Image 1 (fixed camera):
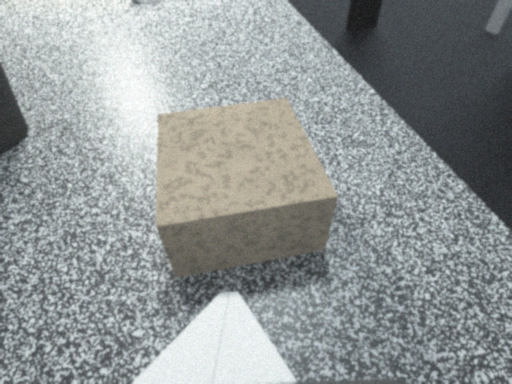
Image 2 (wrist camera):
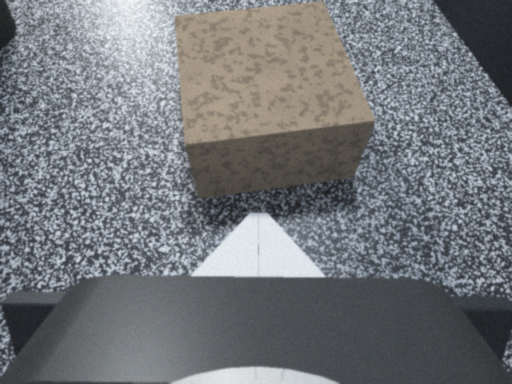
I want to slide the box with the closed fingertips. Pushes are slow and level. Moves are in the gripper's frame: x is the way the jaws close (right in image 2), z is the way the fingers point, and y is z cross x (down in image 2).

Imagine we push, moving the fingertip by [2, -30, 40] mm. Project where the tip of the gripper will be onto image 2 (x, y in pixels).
[263, 134]

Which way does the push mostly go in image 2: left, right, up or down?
up

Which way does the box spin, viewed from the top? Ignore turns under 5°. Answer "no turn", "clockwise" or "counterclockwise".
no turn

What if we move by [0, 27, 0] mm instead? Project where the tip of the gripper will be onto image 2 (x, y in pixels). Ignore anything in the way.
[258, 276]
